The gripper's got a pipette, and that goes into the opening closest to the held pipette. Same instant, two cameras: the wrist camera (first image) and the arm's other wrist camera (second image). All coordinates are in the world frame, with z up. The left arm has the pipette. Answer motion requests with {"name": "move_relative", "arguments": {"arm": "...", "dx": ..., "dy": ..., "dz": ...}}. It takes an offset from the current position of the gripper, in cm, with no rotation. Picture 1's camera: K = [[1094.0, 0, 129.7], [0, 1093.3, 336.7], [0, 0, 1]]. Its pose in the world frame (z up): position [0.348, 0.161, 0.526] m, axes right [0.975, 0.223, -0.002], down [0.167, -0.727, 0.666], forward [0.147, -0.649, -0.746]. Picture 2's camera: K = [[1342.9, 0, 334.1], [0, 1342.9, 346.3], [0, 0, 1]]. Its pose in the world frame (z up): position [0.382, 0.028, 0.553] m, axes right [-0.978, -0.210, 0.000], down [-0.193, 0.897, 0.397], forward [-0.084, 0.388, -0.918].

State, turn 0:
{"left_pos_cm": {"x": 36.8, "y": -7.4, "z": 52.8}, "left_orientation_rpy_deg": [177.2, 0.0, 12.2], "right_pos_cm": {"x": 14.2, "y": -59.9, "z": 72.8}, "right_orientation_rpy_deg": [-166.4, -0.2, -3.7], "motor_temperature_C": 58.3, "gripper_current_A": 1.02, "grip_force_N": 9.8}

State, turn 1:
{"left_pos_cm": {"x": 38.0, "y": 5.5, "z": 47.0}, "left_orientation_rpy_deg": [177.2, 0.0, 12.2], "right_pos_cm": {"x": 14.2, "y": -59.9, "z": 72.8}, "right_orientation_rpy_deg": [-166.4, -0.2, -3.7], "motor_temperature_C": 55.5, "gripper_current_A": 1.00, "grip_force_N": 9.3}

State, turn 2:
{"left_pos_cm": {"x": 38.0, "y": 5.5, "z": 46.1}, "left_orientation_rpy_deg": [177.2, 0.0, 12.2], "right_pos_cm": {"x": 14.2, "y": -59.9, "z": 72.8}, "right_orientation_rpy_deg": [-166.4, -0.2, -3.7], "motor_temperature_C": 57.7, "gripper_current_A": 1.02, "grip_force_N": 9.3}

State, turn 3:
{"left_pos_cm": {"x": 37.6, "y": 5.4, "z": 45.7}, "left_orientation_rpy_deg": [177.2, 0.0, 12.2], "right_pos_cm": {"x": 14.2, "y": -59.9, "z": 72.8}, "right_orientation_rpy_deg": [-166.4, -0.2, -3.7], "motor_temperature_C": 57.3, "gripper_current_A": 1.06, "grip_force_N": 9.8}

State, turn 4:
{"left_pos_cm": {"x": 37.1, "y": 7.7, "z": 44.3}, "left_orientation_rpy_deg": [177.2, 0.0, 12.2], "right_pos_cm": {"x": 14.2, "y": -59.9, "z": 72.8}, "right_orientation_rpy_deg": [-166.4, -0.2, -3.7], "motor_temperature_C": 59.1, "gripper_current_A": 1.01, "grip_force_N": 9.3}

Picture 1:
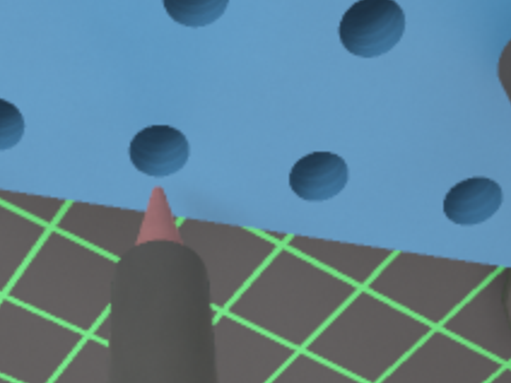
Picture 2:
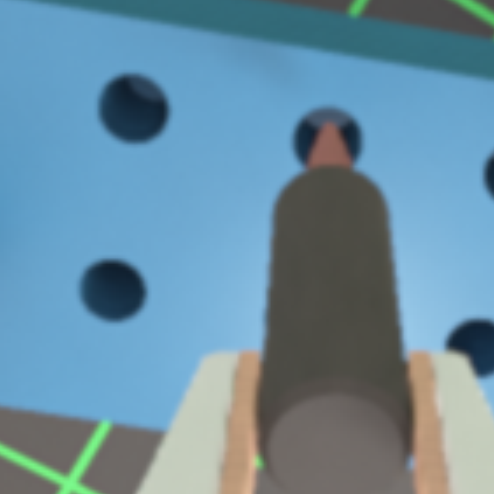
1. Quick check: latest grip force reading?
9.3 N

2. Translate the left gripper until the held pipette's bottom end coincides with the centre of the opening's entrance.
{"name": "move_relative", "arguments": {"arm": "left", "dx": 0.0, "dy": 0.3, "dz": -0.6}}

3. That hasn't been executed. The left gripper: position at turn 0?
{"x": 36.8, "y": -7.4, "z": 52.8}
